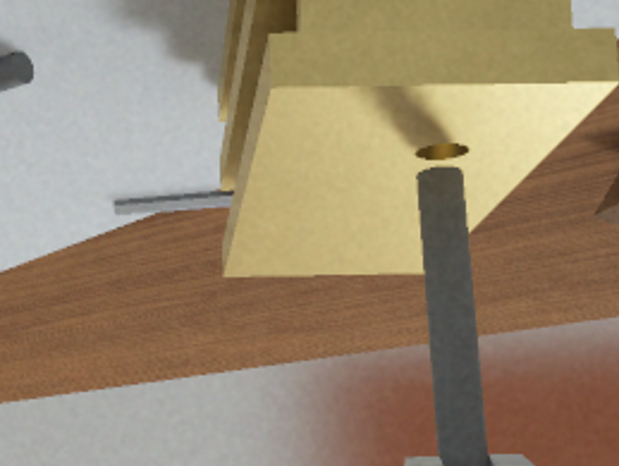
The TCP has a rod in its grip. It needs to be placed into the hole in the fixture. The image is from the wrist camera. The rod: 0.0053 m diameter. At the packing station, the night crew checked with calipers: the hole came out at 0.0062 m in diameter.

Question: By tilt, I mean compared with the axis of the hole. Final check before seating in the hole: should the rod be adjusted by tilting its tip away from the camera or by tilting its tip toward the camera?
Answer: It should be adjusted by tilting its tip 5° toward the camera.
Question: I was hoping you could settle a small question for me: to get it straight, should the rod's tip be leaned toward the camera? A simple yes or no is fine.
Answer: Yes
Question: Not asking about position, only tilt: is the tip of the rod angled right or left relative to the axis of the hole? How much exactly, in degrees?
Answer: 1 deg left
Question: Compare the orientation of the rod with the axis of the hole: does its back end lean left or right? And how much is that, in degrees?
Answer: 1 deg right
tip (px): [439, 174]
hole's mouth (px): [442, 151]
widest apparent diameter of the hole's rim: 55 px
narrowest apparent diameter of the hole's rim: 16 px
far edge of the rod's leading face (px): [440, 182]
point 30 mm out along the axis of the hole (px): [458, 409]
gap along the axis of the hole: 3 mm
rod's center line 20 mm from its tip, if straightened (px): [450, 345]
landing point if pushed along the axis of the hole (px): [438, 151]
